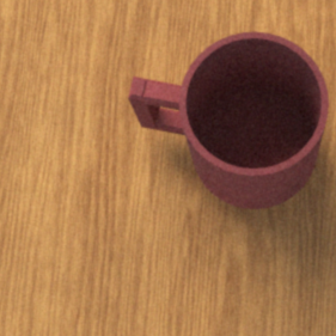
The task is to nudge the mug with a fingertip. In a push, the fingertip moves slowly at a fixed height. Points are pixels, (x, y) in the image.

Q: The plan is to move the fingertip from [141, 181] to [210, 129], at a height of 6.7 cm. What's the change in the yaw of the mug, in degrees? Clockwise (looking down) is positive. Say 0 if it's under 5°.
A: 0
